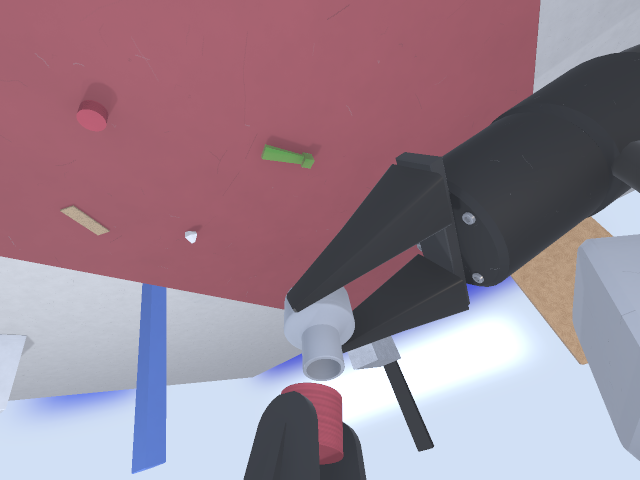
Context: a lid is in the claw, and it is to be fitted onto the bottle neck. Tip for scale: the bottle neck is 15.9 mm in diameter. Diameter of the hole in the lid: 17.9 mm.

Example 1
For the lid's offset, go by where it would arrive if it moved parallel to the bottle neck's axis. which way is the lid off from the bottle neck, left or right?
left
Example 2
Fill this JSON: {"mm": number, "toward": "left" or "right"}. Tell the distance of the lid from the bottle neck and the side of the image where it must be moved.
{"mm": 5.2, "toward": "right"}
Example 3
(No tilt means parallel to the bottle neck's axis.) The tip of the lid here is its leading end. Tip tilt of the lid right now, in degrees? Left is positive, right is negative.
-8°
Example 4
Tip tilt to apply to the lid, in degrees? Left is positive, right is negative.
+8°
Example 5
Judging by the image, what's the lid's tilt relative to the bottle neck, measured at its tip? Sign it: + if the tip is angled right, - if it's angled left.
8°
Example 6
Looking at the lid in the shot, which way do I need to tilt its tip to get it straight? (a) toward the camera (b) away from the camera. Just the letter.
b
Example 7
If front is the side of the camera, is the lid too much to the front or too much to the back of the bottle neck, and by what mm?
Too much to the front, 3.4 mm.
